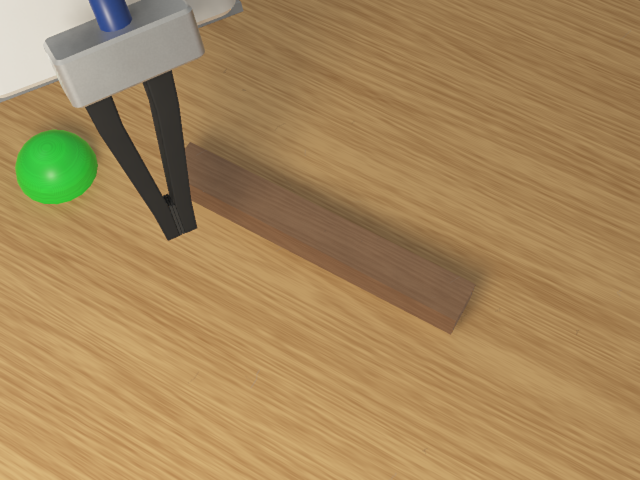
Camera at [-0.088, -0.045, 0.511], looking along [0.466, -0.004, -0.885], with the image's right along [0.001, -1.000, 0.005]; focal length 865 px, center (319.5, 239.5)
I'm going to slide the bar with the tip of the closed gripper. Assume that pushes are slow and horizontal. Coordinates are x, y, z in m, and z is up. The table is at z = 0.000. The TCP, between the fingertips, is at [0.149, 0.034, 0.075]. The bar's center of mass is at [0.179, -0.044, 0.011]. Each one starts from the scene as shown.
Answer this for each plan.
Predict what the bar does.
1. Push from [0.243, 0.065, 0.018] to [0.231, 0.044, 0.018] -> It slides along with almost no turn.
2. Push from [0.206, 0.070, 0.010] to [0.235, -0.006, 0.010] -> It slides, and turns clockwise by about 25° (seen from above).
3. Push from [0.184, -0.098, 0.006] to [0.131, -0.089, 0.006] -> It slides, and turns clockwise by about 20° (seen from above).
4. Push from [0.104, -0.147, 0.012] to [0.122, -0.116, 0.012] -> It slides along with almost no turn.
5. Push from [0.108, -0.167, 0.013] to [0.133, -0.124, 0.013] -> It slides along with almost no turn.
